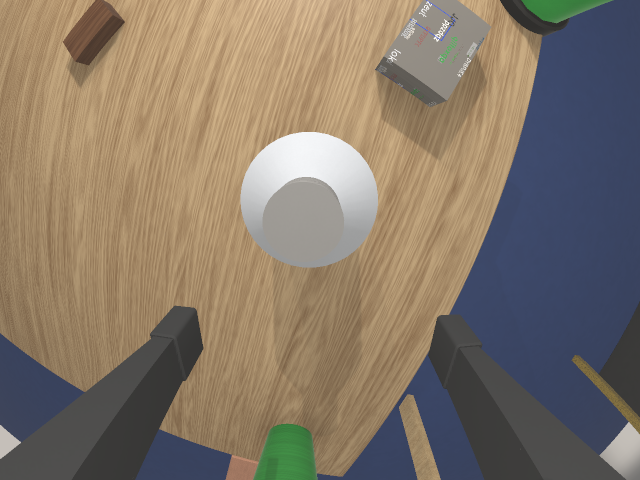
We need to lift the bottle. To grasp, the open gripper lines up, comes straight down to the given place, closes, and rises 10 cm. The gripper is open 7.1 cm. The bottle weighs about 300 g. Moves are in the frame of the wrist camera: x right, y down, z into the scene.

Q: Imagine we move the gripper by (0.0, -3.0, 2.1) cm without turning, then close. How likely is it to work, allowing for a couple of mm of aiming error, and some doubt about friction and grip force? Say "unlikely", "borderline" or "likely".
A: likely

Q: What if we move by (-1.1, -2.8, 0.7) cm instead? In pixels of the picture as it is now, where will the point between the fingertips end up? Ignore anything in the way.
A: (279, 240)

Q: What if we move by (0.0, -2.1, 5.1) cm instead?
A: (317, 257)

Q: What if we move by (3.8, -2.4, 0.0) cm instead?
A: (444, 255)
